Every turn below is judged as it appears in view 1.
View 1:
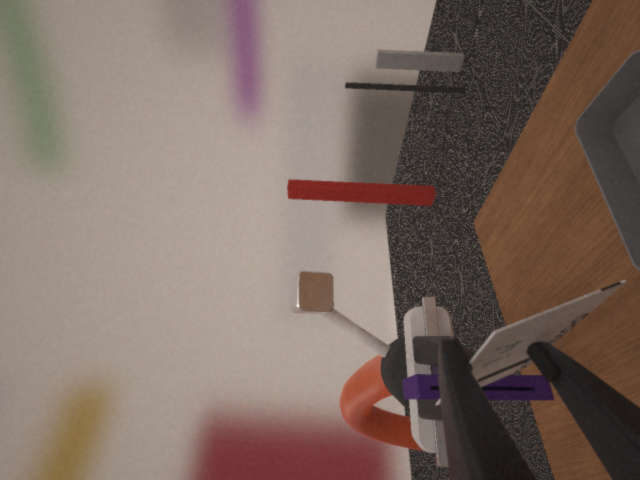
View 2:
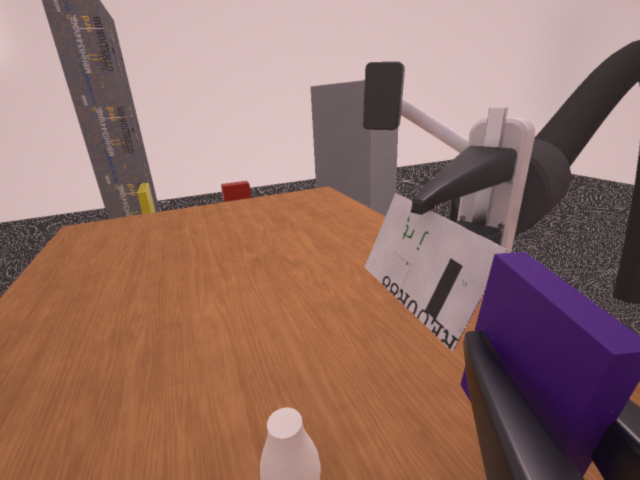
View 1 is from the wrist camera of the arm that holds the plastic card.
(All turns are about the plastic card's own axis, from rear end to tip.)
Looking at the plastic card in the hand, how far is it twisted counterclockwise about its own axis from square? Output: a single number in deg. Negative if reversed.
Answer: 20

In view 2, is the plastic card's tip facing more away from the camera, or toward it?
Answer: toward
